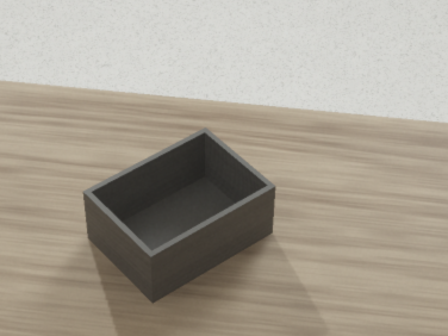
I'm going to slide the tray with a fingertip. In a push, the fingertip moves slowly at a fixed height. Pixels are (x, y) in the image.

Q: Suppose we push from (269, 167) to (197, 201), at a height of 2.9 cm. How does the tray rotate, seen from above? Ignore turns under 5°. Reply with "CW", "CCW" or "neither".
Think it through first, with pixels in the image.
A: In the image, it goes mostly left.
The center of mass is at (180, 217). Projected to the push's height, it's at (179, 207).
The push's line passes through the center of mass.
Pushing left, through the center of mass, slides it with almost no turn.
Answer: neither
